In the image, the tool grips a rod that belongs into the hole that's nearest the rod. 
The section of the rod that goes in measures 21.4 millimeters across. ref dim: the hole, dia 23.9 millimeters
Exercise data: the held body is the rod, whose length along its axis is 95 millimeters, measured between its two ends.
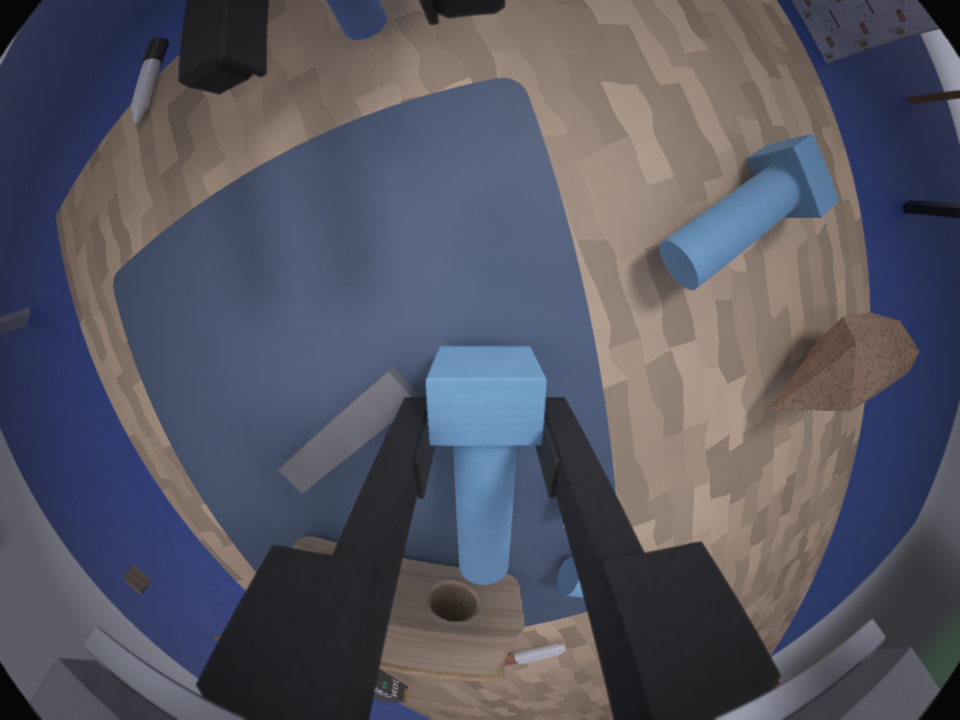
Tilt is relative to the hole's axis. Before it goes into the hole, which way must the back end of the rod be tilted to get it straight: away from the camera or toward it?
The back end must be tilted 4° away from the camera.
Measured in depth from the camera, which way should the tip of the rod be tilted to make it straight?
Toward the camera
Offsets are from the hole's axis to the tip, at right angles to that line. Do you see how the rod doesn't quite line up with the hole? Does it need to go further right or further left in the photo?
It needs to go further left.
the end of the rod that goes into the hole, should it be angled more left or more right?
left
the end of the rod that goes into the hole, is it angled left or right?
right
